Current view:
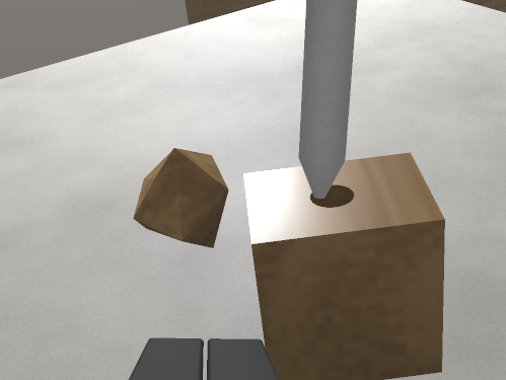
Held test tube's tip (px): (319, 196)
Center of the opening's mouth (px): (332, 195)
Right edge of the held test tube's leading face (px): (325, 196)
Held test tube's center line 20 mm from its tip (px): (326, 88)
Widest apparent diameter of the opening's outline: 44 px
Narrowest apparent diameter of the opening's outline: 22 px
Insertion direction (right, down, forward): [0.10, 0.85, 0.52]
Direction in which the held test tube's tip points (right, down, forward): [-0.03, 0.91, 0.41]
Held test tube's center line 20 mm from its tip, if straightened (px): (311, 93)
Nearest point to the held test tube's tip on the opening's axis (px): (329, 151)
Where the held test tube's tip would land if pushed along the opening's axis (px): (323, 243)
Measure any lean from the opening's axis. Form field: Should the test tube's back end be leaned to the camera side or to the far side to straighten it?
The back end should be leaned 7° to the camera side.
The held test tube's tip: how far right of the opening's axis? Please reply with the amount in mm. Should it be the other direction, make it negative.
-2
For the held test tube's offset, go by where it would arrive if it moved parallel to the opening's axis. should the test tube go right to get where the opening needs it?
yes
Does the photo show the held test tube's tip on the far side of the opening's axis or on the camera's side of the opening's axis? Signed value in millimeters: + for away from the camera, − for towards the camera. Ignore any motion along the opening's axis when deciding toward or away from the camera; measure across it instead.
-17
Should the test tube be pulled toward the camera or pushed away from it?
pushed
